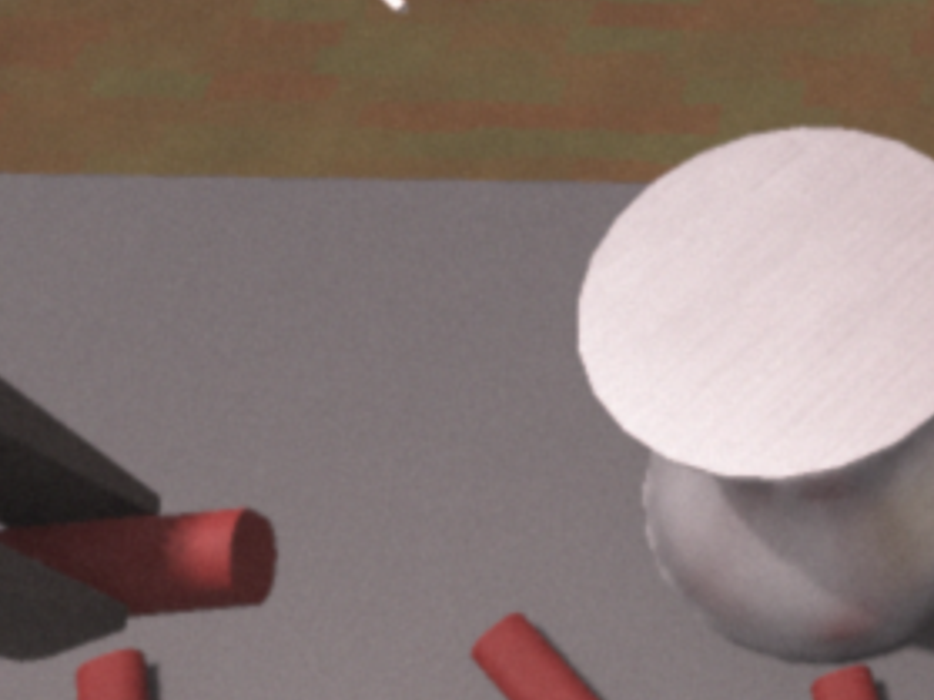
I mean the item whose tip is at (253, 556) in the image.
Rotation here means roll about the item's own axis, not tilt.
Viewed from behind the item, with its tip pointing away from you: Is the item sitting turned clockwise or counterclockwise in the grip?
clockwise
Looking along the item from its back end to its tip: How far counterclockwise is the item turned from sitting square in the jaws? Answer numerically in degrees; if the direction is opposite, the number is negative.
-15.2
